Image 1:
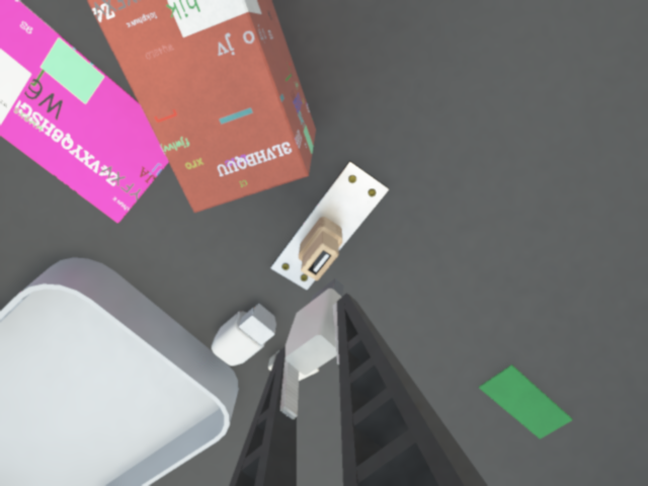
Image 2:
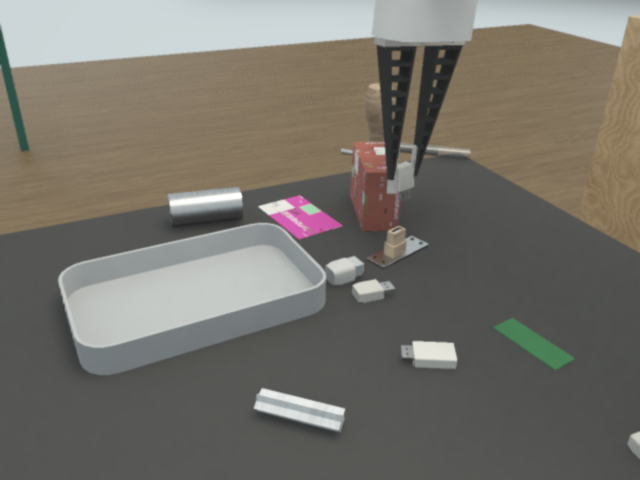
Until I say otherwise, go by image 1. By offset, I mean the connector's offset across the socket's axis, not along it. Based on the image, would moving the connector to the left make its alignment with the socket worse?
No
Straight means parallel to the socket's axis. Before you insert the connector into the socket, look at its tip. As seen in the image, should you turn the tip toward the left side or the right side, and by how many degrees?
The left side, 7.4 degrees
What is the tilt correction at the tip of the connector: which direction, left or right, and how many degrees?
Left, 7.4°
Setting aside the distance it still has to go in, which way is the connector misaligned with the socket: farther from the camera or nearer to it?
Nearer
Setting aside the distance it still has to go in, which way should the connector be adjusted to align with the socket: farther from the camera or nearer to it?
Farther
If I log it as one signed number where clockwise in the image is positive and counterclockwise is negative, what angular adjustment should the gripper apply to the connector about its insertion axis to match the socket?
-10.1°
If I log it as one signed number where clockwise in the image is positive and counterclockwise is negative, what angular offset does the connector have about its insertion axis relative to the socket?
10.1°
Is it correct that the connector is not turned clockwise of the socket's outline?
No
